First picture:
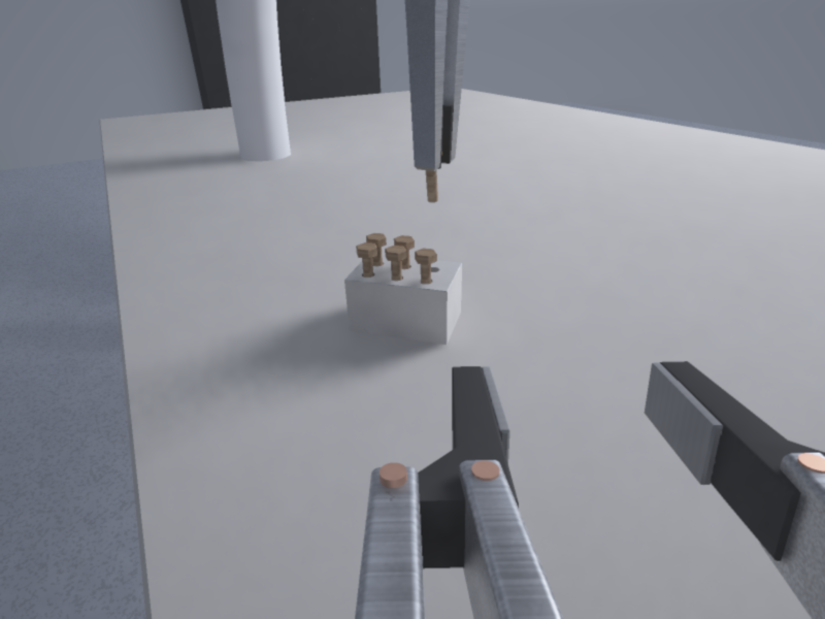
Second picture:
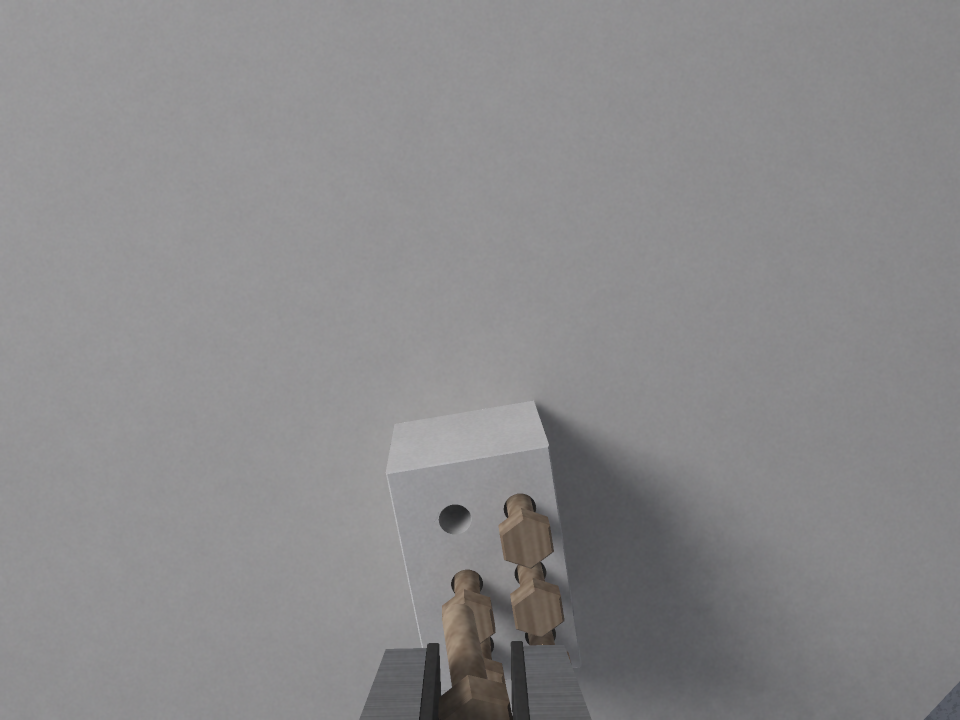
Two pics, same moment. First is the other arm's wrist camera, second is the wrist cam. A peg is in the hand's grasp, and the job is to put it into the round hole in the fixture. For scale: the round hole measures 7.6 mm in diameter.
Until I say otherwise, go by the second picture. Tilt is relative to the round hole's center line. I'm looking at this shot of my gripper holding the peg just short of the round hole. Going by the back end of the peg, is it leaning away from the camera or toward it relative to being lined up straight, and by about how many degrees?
Away from the camera, 2°

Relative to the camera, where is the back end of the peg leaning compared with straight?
Away from the camera

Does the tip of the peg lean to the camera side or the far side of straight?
It leans to the camera side, by 2°.

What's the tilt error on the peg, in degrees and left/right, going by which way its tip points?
5° left

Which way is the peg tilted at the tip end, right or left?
Left
